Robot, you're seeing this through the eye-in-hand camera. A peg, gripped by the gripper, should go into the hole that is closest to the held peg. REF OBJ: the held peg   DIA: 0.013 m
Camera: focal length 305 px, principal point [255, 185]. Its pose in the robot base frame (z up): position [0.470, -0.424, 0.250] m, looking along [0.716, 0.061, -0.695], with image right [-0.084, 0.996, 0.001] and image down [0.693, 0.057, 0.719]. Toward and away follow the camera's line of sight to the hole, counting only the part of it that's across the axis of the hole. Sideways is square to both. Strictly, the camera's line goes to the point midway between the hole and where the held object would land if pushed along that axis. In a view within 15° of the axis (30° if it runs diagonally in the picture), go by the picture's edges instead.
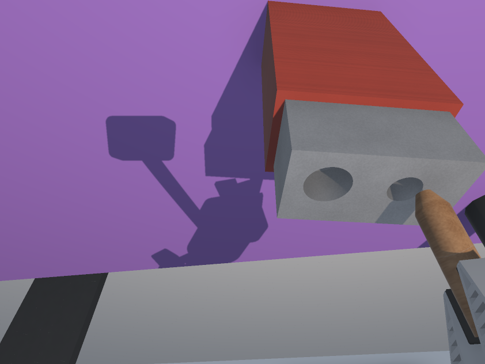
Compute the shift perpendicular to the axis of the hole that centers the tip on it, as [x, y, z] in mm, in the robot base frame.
[1.9, -5.6, 0.0]

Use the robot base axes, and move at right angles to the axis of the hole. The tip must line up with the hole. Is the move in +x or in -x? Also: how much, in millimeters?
1.9 mm +x

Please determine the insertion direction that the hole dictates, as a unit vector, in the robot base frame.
[0.00, 0.00, -1.00]

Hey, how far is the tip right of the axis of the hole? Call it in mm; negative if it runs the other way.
5.6

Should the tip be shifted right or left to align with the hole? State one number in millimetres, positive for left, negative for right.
5.6

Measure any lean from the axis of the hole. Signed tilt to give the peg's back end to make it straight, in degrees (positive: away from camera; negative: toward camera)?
-17°

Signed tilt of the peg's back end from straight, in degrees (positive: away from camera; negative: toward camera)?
+17°

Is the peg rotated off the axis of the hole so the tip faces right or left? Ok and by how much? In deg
1 degree left

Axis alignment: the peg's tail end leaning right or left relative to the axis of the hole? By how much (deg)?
1 degree right

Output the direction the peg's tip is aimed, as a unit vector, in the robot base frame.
[-0.21, -0.20, -0.96]
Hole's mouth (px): [404, 189]
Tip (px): [423, 193]
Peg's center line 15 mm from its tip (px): [441, 227]
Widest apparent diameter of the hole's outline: 38 px
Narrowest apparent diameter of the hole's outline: 21 px
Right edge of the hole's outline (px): [422, 182]
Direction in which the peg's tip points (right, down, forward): [-0.18, -0.85, 0.50]
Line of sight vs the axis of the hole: 52 degrees
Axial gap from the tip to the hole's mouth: 3.4 mm
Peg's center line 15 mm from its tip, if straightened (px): [439, 223]
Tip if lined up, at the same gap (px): [407, 195]
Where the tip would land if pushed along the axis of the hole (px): [420, 187]
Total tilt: 17 degrees
